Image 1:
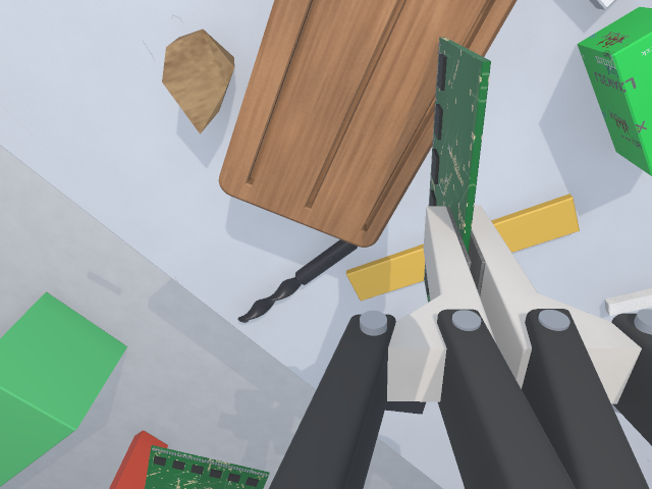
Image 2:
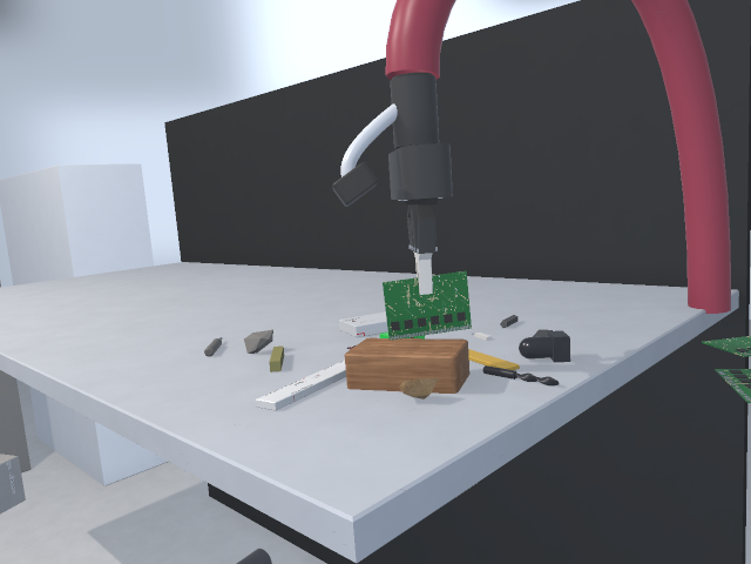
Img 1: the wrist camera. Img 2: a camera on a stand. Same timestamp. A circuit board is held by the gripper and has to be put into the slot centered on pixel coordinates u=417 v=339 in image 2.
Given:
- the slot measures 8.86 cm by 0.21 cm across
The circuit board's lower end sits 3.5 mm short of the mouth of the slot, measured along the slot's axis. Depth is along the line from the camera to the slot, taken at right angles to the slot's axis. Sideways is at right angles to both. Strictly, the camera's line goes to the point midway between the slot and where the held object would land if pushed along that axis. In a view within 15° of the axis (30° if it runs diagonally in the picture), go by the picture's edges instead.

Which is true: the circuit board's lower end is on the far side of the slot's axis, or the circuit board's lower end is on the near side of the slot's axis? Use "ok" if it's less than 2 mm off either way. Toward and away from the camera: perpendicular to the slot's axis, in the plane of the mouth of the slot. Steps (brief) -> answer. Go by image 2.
Image 2: leading end at (430, 334), slot at (417, 339)
Image 1: leading end at (432, 174), slot at (420, 129)
Let g be the gap along the axis, d the offset away from image 2's camera, and s the offset to the right in image 2
s ≈ 14.2 mm
In image 2 it looks 5.1 mm out along the axis: 0.97 g + 0.24 d = 5.1
In image 1 it looks -2.1 mm across the axis (right is positive): 0.82 d - 0.57 s = -2.1
Solving: g = 3.4 mm, d = 7.3 mm
So: Far side
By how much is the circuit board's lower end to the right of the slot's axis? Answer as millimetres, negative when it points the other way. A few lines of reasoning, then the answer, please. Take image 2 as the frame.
Leading end at (430, 334), slot at (417, 339)
Gap along the axis ≈ 3.5 mm
Pushed straight in, it lands at (430, 337)
Its miss has a component of 13.6 px right
Scale that way ≈ 0.96 px/mm
Offset = 13.6 / 0.96 = 14.2 mm
So: +14.2
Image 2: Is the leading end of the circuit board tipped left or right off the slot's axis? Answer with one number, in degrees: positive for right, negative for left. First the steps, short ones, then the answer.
Leading end at (430, 334)
30 mm back along its center line: (427, 306)
If it were straight, that would be at (428, 306)
The difference has a component of 1.2 px left
At about 0.97 px/mm, that's 1.2 / 0.97 = 1.2 mm
Its rear end leans asin(1.2 / 30) = 2° that way, so its leading end points right
So: +2
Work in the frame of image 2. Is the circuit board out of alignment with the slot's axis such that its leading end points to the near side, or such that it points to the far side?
Far side
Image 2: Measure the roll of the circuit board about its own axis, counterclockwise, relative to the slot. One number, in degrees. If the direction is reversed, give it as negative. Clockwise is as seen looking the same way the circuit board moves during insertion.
+26
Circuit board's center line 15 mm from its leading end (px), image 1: (438, 190)
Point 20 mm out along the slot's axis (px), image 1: (429, 149)
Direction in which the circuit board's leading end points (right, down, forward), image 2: [0.12, 0.98, 0.18]
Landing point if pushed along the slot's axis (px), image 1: (431, 170)
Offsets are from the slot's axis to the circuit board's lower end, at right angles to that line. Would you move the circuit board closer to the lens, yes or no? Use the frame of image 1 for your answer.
Yes
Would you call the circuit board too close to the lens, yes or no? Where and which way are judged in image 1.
No
